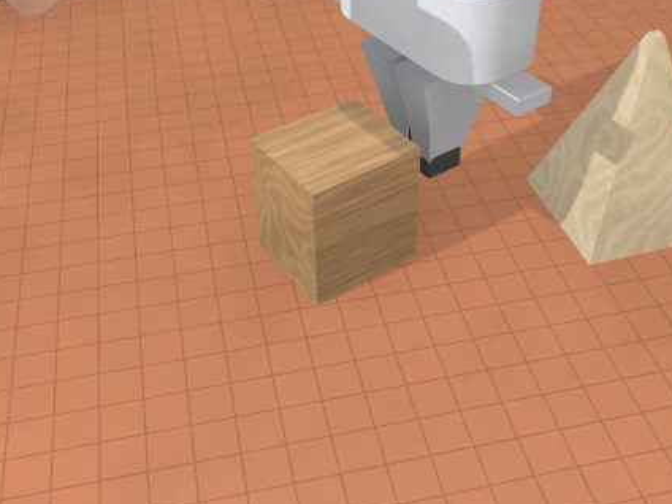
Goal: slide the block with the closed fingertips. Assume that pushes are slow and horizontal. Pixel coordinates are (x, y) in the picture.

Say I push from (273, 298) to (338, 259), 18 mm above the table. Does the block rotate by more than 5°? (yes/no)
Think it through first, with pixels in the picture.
In the picture, it goes mostly right.
The center of mass is at (336, 199). Projected to the push's height, it's at (336, 210).
The push's line passes below the center of mass.
Pushing right, below the center of mass, turns it counterclockwise.
Answer: yes
